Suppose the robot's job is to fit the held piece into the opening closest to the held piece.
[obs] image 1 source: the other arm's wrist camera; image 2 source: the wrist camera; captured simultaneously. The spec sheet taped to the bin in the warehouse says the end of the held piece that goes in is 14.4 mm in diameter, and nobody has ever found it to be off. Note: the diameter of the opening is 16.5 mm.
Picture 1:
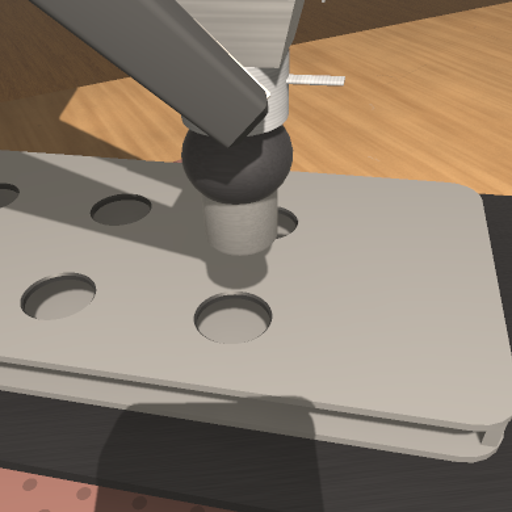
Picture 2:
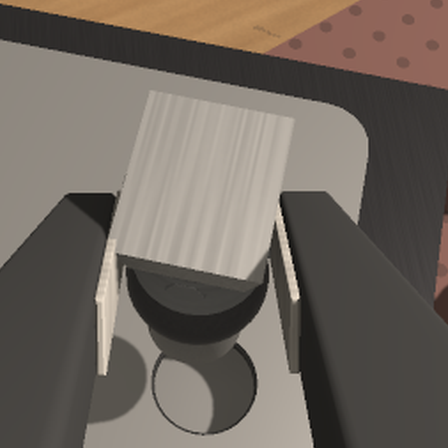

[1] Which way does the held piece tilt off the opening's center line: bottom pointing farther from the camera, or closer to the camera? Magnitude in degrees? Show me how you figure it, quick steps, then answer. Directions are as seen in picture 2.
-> If it were straight, the held piece would be seen about 22° from end-on
It's seen about 22° from end-on
Its tail end leans 22 - 22 = 0°
Answer: 0°
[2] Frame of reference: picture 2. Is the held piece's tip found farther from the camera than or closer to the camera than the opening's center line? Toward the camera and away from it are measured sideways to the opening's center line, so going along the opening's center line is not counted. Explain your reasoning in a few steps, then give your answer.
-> Picture 2: bottom at x=194, y=320, opening at x=204, y=381
Picture 1: bottom at x=241, y=235, opening at x=233, y=316
Let g be the gap along the axis, d the offset away from picture 2's camera, and s the offset to the right in picture 2
s ≈ -2.3 mm
In picture 2 it looks 8.9 mm out along the axis: 0.33 g + 0.94 d + 0.02 s = 8.9
In picture 1 it looks 16.0 mm out along the axis: 0.74 g - 0.09 d - 0.66 s = 16.0
Solving: g = 19.9 mm, d = 2.5 mm
Answer: farther
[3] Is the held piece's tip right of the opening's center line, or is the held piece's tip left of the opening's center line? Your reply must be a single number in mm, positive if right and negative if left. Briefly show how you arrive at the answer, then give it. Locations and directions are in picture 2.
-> Bottom at x=194, y=320, opening at x=204, y=381
Gap along the axis ≈ 19.8 mm
Pushed straight in, it lands at x=191, y=365
Its miss has a component of 13.9 px left
Scale that way ≈ 6.07 px/mm
Offset = 13.9 / 6.07 = 2.3 mm
Answer: -2.3
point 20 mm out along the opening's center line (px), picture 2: x=208, y=336
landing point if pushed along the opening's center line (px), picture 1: x=245, y=309
